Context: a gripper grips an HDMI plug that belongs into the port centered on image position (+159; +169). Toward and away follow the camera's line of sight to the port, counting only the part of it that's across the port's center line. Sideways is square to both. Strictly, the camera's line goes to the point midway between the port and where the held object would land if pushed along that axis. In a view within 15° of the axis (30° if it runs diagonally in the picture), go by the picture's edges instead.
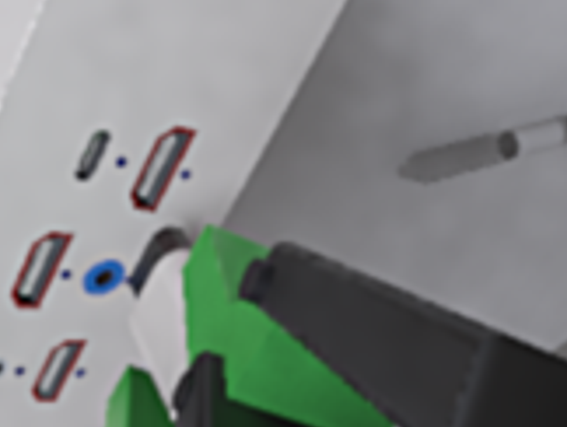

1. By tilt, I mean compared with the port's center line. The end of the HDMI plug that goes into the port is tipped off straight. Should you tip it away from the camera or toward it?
toward
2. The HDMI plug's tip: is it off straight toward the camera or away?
Away, by 5°.
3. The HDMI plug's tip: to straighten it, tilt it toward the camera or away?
Toward, by 5°.
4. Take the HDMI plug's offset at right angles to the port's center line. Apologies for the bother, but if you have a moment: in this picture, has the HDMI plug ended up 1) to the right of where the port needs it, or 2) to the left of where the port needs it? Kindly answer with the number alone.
2
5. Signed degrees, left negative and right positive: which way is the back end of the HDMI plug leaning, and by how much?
-4°
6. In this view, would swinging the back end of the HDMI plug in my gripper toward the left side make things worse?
Yes
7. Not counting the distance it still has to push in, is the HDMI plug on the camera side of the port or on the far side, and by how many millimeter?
On the far side, 11.3 mm.
